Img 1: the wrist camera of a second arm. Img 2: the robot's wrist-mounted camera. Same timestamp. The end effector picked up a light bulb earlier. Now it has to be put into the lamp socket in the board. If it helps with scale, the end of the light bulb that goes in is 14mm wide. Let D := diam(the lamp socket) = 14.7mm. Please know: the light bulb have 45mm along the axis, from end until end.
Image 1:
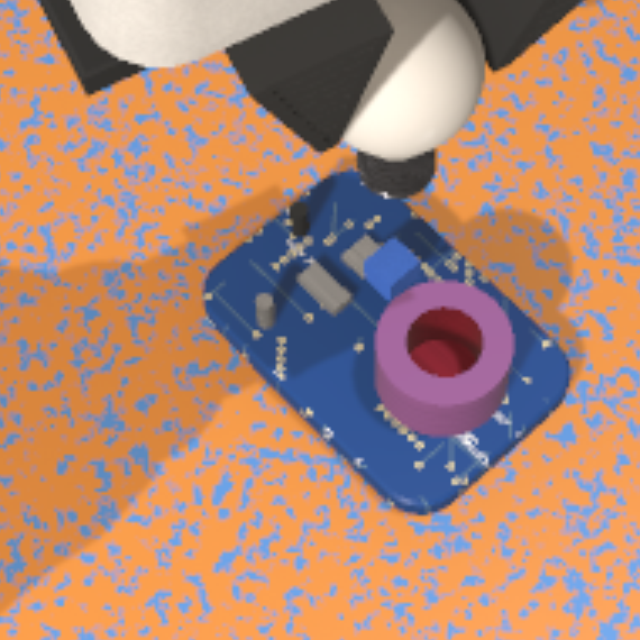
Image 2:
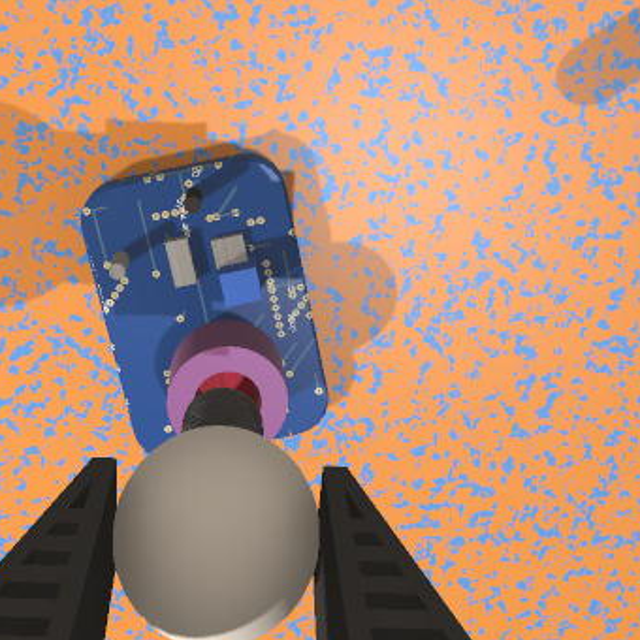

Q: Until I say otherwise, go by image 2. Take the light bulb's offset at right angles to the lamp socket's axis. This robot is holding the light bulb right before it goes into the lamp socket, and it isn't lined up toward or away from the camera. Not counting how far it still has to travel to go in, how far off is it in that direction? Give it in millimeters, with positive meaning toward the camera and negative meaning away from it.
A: +16.9 mm
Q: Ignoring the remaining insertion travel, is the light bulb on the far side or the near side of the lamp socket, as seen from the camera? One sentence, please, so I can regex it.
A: It is on the near side.
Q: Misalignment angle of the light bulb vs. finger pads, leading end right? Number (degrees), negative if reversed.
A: 0.0
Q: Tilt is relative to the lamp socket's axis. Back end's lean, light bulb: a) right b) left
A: b
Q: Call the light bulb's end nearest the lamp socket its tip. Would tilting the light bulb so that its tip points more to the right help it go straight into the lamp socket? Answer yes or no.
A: no
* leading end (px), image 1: (396, 166)
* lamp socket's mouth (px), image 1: (444, 341)
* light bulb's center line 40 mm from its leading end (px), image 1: (394, 35)
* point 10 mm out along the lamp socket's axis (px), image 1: (447, 318)
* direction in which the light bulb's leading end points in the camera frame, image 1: [0.04, 0.43, 0.90]
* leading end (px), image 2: (222, 422)
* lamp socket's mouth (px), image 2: (227, 403)
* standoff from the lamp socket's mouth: 40.8 mm
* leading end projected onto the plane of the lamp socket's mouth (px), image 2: (221, 329)
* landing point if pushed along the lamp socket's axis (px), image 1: (392, 277)
